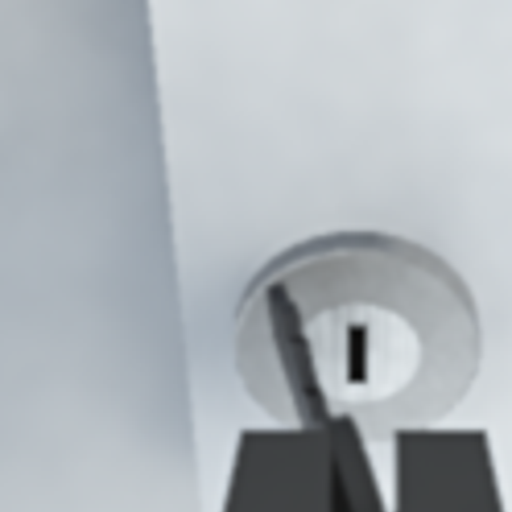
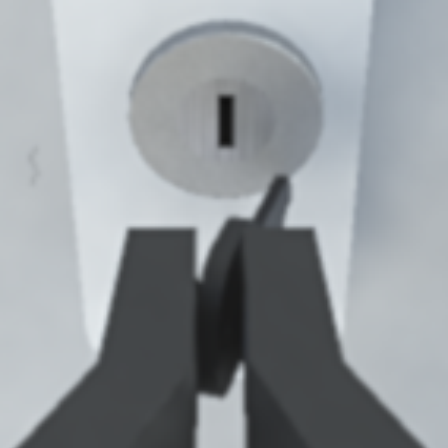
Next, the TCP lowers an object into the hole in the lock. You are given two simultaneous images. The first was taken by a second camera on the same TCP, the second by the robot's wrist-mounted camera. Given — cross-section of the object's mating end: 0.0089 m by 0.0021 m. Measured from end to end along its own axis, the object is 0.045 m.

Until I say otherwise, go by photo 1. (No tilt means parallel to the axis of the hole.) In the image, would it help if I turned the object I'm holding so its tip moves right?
Yes

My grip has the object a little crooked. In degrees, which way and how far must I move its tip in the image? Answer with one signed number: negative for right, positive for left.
-15.7°

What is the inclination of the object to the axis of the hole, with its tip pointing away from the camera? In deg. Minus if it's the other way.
-9.0

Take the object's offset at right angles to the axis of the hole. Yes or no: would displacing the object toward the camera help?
No

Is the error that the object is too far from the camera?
No

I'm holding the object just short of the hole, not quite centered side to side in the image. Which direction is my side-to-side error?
Leftward.

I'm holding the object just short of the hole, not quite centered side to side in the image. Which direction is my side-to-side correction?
Rightward.
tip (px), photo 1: (275, 291)
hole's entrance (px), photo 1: (357, 354)
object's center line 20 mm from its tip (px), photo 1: (319, 425)
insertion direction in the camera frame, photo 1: [0.00, -0.70, 0.72]
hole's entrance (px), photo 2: (226, 121)
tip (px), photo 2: (285, 192)
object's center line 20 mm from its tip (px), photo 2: (254, 254)
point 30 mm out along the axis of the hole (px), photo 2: (226, 246)
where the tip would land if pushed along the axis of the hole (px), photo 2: (284, 182)
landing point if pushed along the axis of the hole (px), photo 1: (276, 276)
